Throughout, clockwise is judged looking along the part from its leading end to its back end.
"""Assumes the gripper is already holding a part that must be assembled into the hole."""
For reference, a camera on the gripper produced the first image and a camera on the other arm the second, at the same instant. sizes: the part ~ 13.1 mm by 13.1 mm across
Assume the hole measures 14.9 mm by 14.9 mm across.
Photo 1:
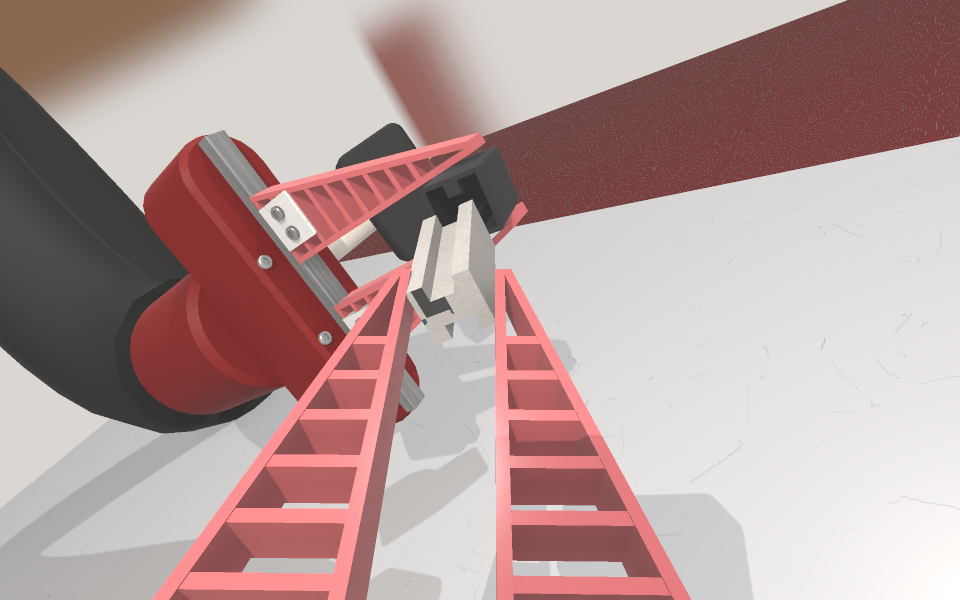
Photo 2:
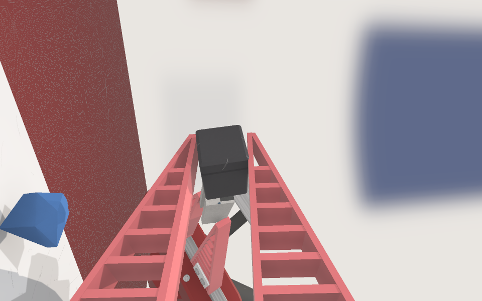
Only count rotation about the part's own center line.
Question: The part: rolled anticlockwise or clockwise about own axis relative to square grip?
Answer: Clockwise

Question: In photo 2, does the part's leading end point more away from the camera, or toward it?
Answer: Toward

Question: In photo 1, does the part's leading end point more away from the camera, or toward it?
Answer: Away
